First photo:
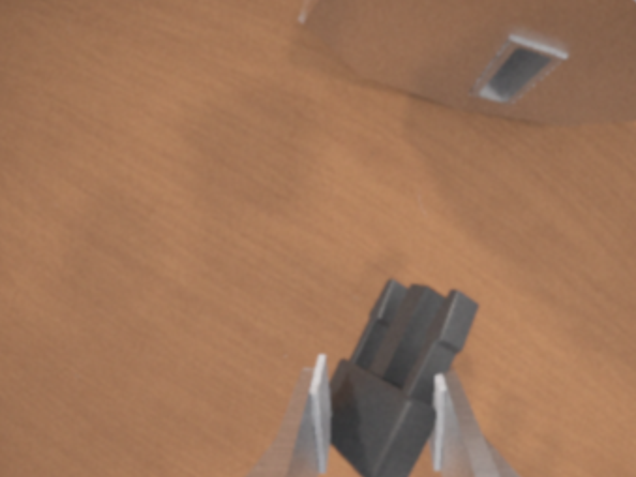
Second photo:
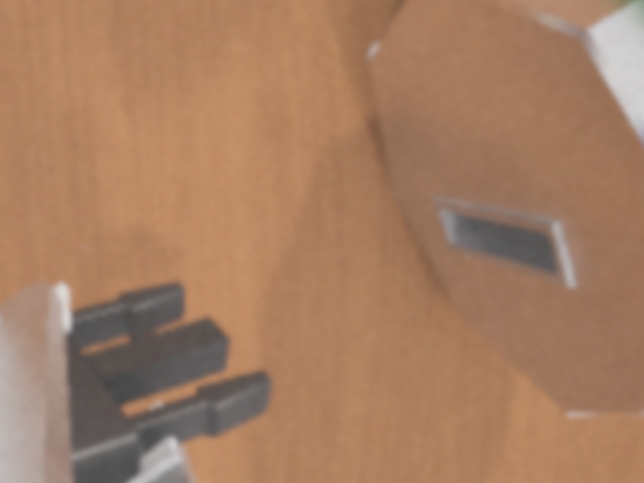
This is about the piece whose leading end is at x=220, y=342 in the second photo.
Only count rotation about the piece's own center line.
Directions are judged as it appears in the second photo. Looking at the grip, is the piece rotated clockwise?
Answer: Yes

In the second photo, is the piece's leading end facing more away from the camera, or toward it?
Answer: Away

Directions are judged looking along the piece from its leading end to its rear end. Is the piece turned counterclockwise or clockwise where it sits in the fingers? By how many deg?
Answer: 31.2° counterclockwise

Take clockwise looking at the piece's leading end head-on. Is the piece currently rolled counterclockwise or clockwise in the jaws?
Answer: Counterclockwise
